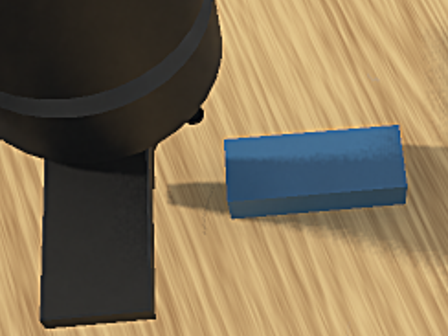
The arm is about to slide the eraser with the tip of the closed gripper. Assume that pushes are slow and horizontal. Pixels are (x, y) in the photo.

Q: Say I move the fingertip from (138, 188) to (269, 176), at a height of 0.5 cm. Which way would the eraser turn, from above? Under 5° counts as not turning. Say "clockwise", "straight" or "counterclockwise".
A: straight
